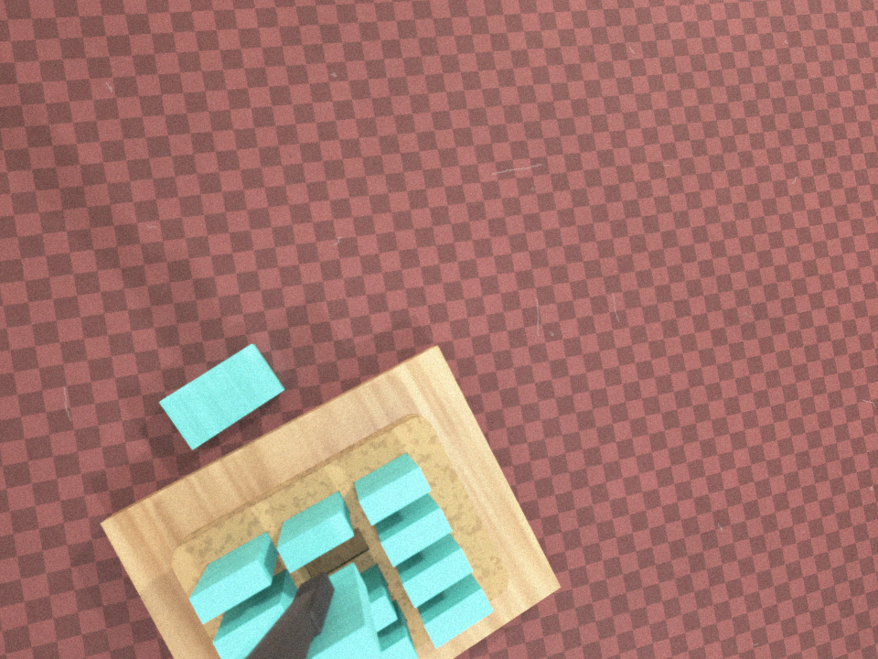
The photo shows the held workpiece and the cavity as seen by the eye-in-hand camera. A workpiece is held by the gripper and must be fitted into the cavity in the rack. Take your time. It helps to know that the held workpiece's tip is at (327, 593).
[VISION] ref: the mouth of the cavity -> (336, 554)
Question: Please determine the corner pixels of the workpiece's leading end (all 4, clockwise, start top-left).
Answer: (288, 600), (353, 562), (366, 586), (301, 625)
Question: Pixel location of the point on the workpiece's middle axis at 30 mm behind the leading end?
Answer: (331, 646)
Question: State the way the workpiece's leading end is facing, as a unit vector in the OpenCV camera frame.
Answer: [-0.22, 0.02, 0.97]
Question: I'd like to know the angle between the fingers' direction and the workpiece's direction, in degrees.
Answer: 10.8°
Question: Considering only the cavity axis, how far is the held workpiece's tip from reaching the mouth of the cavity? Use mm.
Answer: 30 mm
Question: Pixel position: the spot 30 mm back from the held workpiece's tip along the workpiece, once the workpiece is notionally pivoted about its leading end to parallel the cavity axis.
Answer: (328, 641)
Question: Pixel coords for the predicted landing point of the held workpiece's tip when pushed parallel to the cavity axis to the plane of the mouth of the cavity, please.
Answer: (327, 559)
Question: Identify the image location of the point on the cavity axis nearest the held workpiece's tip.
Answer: (338, 587)
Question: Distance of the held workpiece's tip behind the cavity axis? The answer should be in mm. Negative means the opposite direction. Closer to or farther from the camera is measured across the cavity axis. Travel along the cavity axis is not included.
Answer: 1
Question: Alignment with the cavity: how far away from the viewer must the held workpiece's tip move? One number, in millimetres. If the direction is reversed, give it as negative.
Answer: -1
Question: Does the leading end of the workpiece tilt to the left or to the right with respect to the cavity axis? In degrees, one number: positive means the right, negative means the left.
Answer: -1.2
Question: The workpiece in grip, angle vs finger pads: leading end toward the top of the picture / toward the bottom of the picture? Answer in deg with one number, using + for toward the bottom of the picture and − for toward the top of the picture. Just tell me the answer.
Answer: -3.9
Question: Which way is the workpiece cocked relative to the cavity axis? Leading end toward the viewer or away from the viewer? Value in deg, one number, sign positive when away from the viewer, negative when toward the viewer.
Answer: -2.3
